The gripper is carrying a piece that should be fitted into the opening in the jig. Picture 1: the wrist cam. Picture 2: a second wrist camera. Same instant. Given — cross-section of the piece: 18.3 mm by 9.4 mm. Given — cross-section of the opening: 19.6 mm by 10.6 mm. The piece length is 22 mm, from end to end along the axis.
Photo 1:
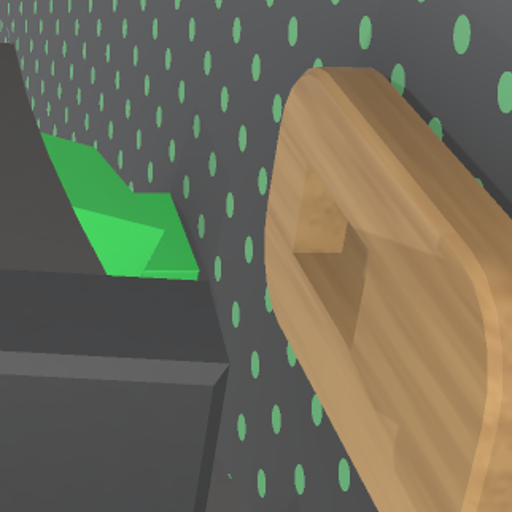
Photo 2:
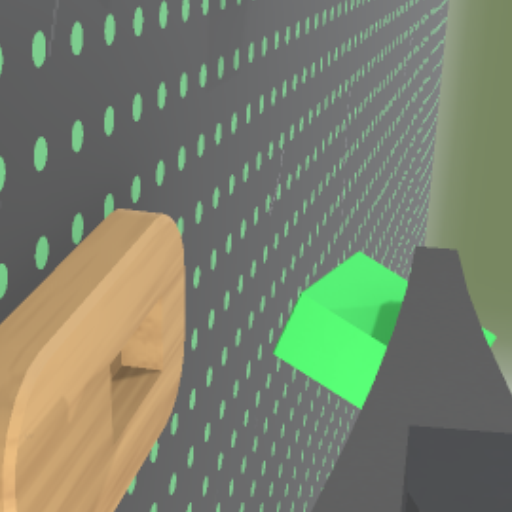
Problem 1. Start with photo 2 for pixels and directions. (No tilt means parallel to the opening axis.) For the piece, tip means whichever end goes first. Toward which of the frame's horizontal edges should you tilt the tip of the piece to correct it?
Toward the bottom edge

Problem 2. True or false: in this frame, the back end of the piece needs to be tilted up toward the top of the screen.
True

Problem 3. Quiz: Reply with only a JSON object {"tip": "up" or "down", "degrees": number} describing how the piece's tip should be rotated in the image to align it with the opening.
{"tip": "down", "degrees": 25}

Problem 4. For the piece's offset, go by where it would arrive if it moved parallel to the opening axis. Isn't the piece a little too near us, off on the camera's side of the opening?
No

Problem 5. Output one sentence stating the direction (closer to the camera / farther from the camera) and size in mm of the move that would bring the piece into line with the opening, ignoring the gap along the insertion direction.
Move it 11 mm closer to the camera.

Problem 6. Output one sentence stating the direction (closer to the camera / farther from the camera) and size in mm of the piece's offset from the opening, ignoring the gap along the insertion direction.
The piece is 11 mm farther from the camera.

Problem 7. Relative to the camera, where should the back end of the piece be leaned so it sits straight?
Away from the camera

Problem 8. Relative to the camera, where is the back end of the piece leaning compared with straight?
Toward the camera

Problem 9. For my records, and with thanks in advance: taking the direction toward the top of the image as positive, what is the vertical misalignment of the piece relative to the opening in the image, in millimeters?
+11 mm

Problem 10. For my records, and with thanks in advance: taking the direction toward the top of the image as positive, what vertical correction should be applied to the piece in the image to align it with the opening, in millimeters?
-11 mm

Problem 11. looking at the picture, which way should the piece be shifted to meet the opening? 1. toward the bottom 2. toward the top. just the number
1
